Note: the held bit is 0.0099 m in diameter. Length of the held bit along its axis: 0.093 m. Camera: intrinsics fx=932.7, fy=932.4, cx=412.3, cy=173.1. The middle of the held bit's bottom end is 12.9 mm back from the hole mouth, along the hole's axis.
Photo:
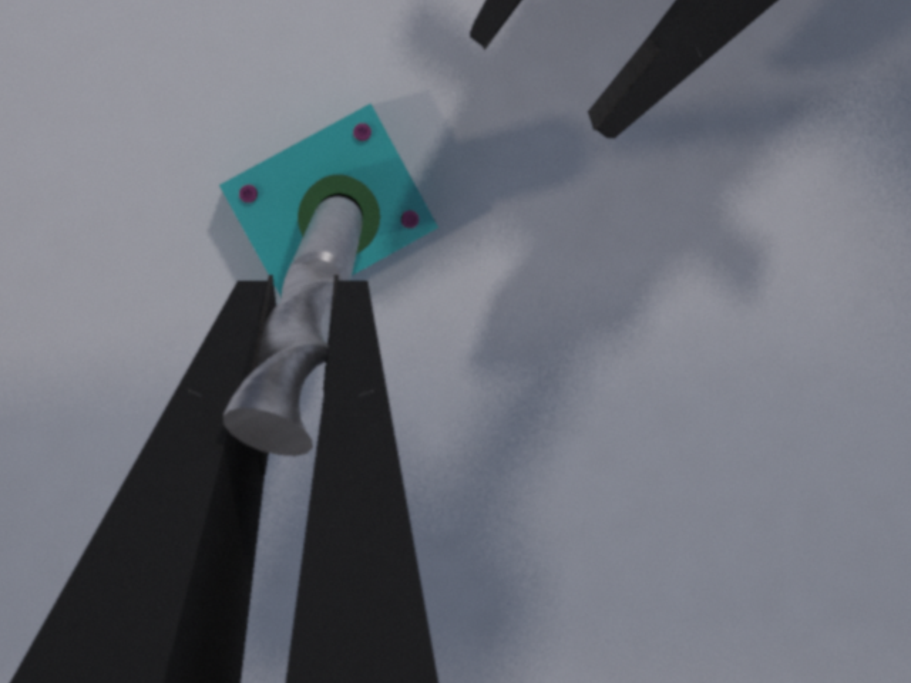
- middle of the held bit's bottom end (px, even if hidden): (338, 220)
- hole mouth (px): (339, 216)
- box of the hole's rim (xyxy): [315, 193, 362, 240]
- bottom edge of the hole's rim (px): (339, 240)
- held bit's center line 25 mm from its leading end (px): (326, 254)
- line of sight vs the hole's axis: 3.1°
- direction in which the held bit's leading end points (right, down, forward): [0.00, -0.19, 0.98]
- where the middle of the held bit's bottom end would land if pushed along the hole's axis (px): (337, 216)
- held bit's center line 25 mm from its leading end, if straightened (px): (339, 228)
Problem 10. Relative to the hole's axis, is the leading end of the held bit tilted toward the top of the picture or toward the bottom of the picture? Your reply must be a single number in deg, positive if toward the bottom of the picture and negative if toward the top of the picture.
-10.5
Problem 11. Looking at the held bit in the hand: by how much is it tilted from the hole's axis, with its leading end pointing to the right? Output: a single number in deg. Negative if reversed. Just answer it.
4.9
